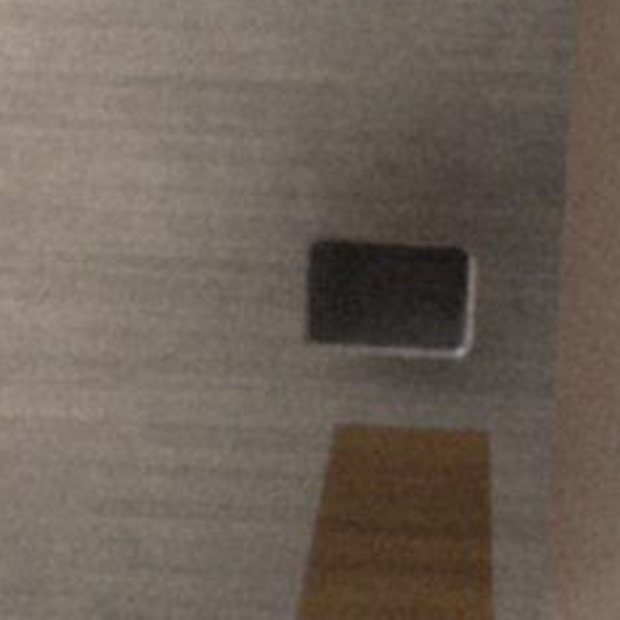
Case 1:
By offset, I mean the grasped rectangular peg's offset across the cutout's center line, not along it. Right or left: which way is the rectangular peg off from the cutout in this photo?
It's off to the right.
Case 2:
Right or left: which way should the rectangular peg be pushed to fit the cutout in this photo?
It should be pushed to the left.
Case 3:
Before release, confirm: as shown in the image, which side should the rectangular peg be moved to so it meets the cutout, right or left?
Left
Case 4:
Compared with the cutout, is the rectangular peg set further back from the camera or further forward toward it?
Further back
